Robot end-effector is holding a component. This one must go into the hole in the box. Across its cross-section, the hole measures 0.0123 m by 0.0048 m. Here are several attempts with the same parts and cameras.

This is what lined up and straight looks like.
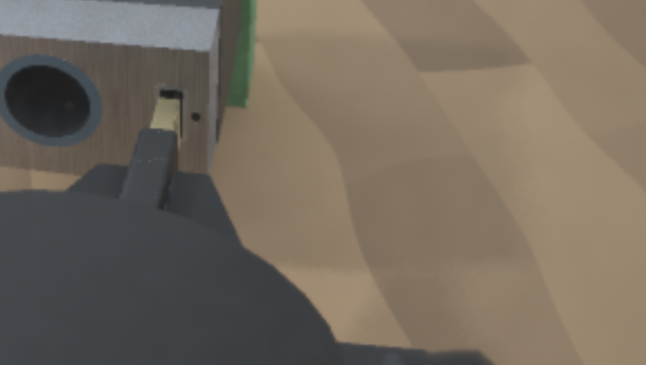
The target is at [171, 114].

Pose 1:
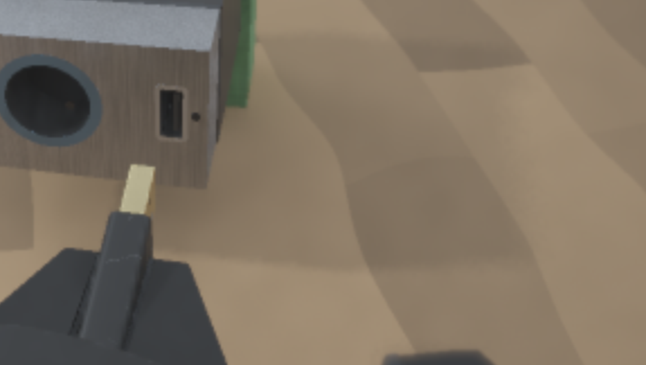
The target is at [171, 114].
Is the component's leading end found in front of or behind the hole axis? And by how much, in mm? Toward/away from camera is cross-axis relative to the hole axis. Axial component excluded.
In front, 3 mm

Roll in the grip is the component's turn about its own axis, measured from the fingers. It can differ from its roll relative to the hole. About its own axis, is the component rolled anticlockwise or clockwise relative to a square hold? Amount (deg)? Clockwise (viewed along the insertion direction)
Clockwise, 1 deg

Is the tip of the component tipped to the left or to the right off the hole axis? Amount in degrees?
Left, 3 deg

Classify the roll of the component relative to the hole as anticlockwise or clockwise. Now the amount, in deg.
Clockwise, 1 deg

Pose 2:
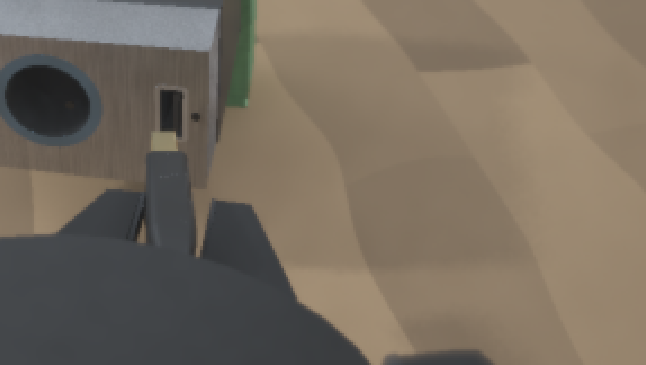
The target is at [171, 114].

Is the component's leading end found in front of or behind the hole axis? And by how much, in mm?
In front, 2 mm

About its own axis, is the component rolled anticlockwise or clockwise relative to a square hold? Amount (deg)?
Anticlockwise, 1 deg

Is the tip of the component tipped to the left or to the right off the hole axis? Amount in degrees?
Left, 9 deg

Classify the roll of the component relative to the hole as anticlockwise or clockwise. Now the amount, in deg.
0 deg

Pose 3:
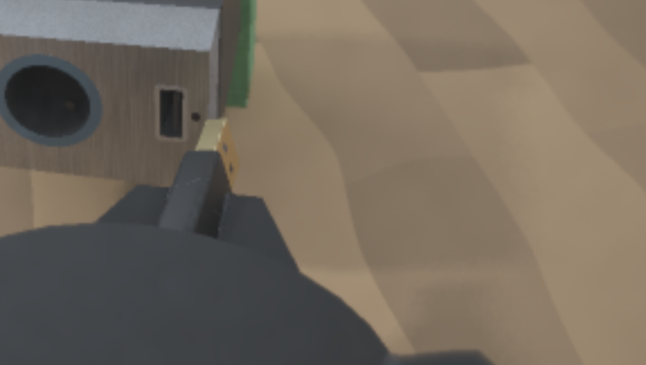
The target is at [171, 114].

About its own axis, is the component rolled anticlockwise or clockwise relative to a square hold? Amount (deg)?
Anticlockwise, 16 deg

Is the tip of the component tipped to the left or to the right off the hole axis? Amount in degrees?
Right, 5 deg

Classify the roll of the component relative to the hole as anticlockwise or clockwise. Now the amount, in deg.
Anticlockwise, 16 deg
